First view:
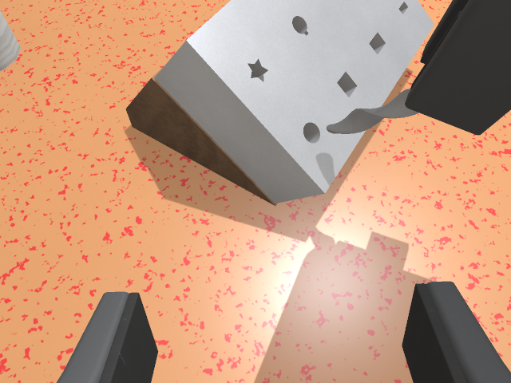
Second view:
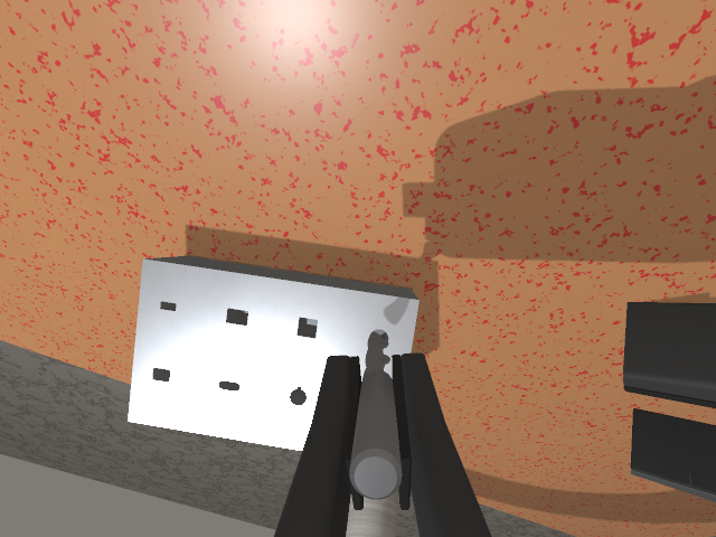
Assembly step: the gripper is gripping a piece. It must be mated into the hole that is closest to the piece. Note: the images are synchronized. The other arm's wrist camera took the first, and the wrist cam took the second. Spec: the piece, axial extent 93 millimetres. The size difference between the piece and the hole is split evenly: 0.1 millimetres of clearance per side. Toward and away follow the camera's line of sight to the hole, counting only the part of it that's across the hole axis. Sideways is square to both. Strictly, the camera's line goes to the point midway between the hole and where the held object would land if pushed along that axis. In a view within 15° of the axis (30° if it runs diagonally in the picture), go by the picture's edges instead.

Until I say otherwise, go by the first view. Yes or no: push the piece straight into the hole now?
No. Move the piece 2 mm toward the top of the picture and 2 mm nearer to the camera. Then slide it straight in.
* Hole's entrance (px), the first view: (311, 132)
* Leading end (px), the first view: (334, 128)
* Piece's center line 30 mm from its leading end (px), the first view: (396, 106)
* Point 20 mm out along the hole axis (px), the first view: (345, 119)
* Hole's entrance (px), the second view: (378, 338)
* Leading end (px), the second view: (378, 340)
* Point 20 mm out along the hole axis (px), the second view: (379, 352)
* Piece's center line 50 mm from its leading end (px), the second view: (377, 382)
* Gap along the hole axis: 11 mm
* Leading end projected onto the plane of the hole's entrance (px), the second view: (378, 333)
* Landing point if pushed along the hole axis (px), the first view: (316, 136)
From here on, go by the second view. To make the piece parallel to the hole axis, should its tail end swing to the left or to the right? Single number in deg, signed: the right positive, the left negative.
+0.5
